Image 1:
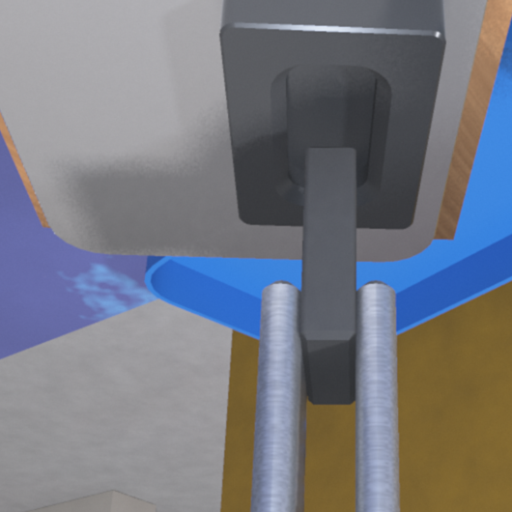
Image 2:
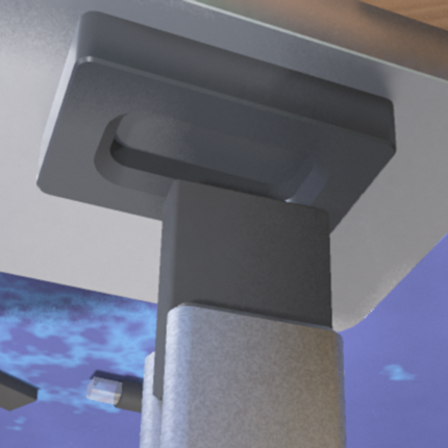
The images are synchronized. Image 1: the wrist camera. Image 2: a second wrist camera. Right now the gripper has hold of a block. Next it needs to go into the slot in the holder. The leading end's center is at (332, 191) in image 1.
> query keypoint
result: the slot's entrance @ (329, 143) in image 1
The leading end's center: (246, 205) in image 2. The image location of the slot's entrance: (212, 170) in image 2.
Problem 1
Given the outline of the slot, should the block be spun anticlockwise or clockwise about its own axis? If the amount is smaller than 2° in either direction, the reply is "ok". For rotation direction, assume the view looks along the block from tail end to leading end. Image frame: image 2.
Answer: clockwise
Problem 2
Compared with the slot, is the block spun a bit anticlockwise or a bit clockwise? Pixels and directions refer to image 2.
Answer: anticlockwise
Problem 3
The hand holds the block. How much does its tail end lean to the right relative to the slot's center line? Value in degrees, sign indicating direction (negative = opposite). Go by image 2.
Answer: 0
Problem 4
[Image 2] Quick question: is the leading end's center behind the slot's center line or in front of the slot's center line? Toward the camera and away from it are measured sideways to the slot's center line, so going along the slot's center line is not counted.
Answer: behind
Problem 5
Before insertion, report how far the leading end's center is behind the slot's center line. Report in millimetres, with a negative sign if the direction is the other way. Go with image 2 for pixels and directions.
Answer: +1
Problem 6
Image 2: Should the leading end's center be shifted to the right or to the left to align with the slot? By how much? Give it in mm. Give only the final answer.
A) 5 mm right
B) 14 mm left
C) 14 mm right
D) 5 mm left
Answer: D
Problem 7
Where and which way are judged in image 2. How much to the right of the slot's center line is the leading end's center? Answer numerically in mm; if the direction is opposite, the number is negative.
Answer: +5
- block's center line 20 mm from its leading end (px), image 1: (330, 309)
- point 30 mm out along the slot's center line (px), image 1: (326, 325)
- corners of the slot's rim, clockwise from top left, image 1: (284, 73), (379, 77), (366, 200), (287, 198)
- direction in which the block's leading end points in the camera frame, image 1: [0.00, -0.90, 0.43]
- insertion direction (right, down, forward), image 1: [0.00, -0.90, 0.43]
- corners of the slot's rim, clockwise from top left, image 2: (126, 116), (321, 168), (286, 218), (103, 173)
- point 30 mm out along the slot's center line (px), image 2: (205, 364)
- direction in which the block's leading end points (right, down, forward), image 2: [0.00, -0.90, 0.43]
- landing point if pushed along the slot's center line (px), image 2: (247, 176)
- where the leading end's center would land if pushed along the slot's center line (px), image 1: (333, 164)
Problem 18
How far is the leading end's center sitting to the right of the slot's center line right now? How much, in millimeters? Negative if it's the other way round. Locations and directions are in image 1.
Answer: +1
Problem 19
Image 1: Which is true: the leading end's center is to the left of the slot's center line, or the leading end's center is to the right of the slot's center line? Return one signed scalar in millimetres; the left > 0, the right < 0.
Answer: -1
